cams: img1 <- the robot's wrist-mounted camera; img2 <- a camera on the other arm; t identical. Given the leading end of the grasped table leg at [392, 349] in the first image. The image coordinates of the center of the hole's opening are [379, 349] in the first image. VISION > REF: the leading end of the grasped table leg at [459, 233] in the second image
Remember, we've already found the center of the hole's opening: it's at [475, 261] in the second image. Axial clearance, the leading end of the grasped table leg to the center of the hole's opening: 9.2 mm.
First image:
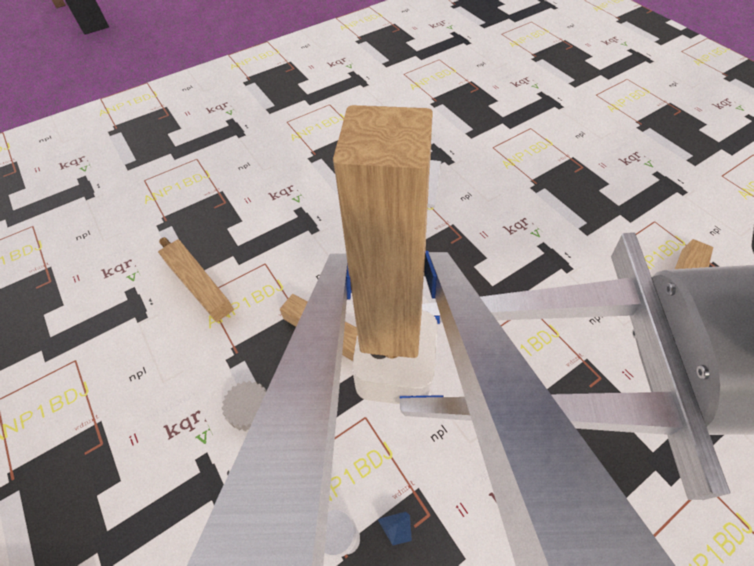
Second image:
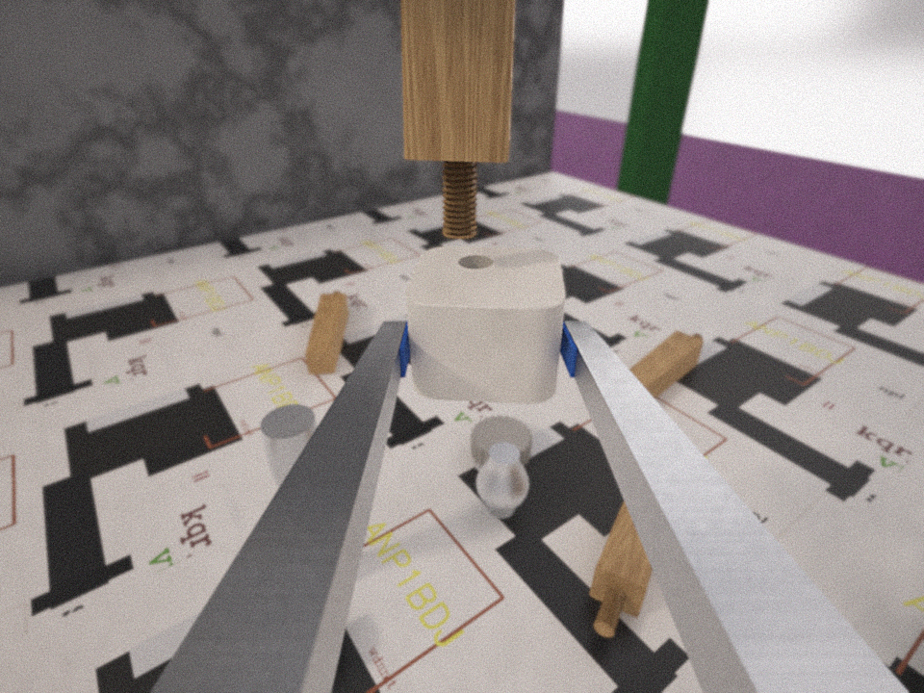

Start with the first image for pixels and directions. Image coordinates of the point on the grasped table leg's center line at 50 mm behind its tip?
[389, 279]

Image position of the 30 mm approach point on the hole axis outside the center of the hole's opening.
[379, 316]

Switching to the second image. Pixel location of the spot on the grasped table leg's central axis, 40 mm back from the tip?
[461, 30]

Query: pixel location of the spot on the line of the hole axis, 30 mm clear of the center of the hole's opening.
[475, 132]

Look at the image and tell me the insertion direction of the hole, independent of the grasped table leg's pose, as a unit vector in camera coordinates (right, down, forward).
[0.01, 0.85, 0.53]

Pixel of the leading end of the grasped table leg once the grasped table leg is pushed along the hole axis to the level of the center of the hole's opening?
[460, 270]

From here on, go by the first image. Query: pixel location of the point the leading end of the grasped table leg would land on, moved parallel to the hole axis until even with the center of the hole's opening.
[391, 358]

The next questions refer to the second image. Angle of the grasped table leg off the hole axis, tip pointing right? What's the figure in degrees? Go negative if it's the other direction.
-1

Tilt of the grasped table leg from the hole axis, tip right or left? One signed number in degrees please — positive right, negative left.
-1

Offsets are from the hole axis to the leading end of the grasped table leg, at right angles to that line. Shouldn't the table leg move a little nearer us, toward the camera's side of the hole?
No

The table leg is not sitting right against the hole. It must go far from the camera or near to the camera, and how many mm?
Far from the camera, by 5.1 mm.

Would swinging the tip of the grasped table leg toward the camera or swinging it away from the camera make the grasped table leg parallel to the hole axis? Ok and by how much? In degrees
away, 2 degrees

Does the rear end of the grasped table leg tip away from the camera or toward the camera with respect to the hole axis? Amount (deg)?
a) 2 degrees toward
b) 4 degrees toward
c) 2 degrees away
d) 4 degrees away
c

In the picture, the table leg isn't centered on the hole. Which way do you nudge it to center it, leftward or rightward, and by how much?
Rightward, 3.8 mm

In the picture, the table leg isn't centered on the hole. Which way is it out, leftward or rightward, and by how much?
Leftward, 3.8 mm

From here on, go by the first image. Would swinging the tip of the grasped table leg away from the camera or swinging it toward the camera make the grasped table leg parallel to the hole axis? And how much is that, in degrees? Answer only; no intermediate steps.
away, 2 degrees

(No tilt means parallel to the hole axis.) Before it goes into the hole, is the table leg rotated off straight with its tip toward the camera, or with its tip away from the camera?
It's rotated with its tip toward the camera.
